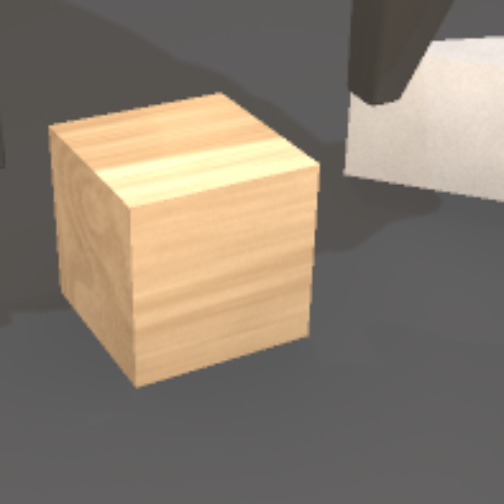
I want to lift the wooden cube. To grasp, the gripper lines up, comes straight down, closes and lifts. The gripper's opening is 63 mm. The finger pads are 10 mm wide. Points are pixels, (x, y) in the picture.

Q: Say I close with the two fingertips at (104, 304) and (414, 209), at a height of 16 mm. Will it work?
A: Yes.
